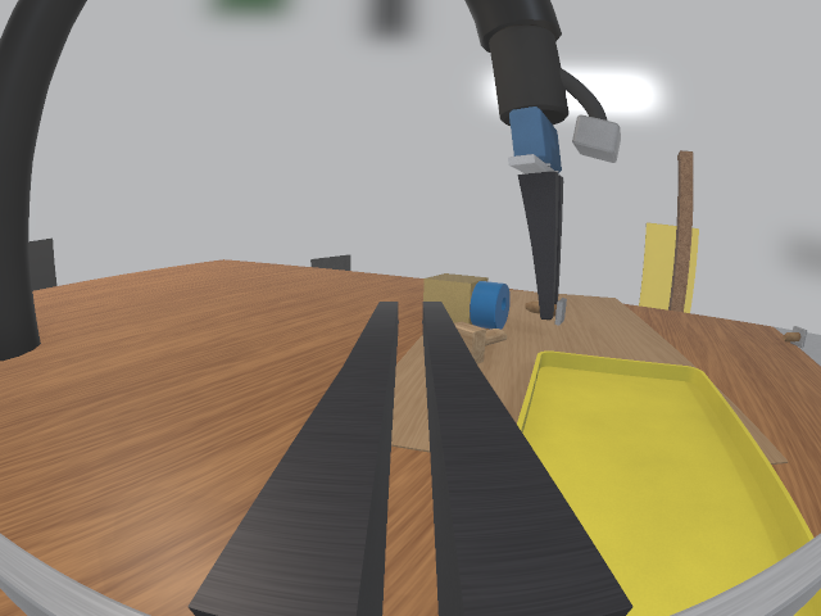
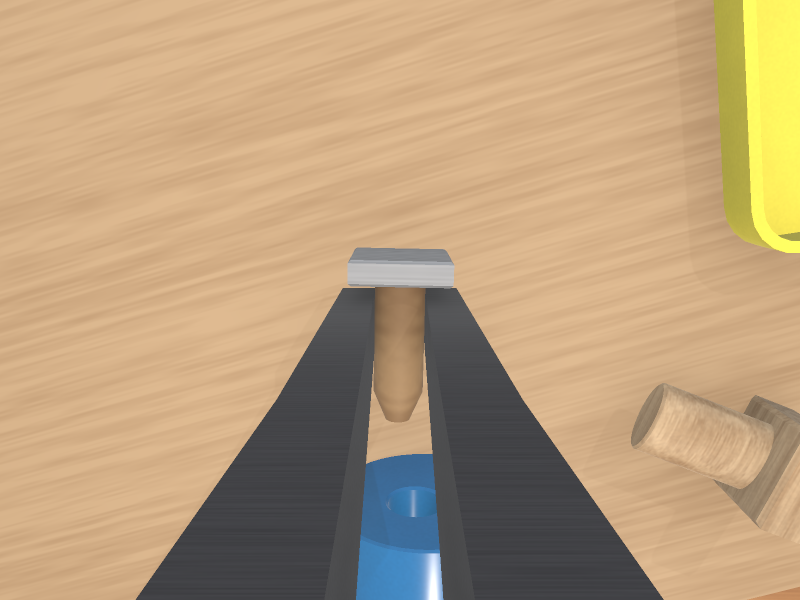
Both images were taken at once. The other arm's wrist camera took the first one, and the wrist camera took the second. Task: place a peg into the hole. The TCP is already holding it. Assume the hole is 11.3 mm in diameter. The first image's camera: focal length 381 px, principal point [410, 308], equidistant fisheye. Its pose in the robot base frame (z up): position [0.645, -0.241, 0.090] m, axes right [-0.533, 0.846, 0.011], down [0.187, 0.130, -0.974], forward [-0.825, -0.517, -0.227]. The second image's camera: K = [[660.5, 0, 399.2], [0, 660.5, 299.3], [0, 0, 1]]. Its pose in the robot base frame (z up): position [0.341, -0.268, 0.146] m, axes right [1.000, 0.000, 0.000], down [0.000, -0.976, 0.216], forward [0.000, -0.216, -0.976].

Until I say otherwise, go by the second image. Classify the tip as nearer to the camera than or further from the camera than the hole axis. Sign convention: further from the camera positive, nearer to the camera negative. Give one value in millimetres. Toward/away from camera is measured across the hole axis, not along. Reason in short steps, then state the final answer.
The second image: tip at [397, 417], hole at [415, 501]
The first image: tip at [525, 305], hole at [504, 303]
Let g be the gap along the axis, d the offset away from the second image's camera, and s the offset to the right in the second image
s ≈ -3.7 mm
In the second image it looks 15.8 mm out along the axis: 0.87 g + 0.49 d + 0.01 s = 15.8
In the first image it looks -0.9 mm across the axis (down is positive): 0.98 d + 0.21 s = -0.9
Solving: g = 18.3 mm, d = -0.1 mm
Answer: -0.1
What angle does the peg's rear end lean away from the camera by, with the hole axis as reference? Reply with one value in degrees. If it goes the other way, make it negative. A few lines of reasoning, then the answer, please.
Tip at [397, 417]
30 mm back along its center line: [400, 268]
If it were straight, that would be at [397, 268]
The difference has a component of 0.4 px further from the camera
At about 0.9 px/mm, that's 0.4 / 0.9 = 0.4 mm
Its rear end leans asin(0.4 / 30) = 1° that way, so its tip points nearer to the camera
Answer: 1
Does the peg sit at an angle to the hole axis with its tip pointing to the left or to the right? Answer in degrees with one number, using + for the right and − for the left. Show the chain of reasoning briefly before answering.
Tip at [397, 417]
30 mm back along its center line: [400, 268]
If it were straight, that would be at [397, 268]
The difference has a component of 3.3 px to the right
At about 5.29 px/mm, that's 3.3 / 5.29 = 0.6 mm
Its rear end leans asin(0.6 / 30) = 1° that way, so its tip points to the left
Answer: -1
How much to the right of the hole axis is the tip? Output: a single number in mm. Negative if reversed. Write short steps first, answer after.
Tip at [397, 417], hole at [415, 501]
Gap along the axis ≈ 18.2 mm
Pushed straight in, it lands at [397, 501]
Its miss has a component of 17.9 px to the left
Scale that way ≈ 4.88 px/mm
Offset = 17.9 / 4.88 = 3.7 mm
Answer: -3.7
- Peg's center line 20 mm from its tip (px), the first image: [548, 309]
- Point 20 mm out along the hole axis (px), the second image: [416, 409]
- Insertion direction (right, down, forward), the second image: [0.00, 0.98, 0.22]
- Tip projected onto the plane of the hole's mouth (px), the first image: [505, 303]
